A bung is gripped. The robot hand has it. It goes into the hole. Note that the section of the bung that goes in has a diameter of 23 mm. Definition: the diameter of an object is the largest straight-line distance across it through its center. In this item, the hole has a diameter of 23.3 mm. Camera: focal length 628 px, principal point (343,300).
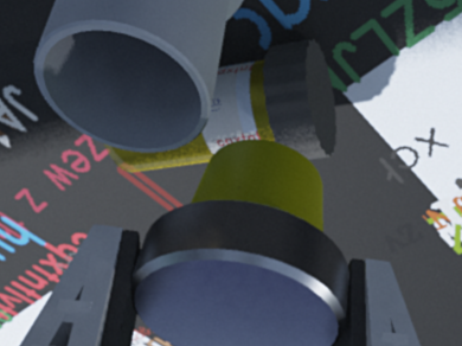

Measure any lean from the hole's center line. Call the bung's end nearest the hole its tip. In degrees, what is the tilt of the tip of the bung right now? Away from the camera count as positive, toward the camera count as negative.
+2.6°
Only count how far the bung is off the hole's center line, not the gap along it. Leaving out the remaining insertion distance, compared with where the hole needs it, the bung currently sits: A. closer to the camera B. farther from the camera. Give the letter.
B
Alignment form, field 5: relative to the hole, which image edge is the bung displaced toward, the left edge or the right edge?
Right edge
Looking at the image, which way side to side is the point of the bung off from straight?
Right
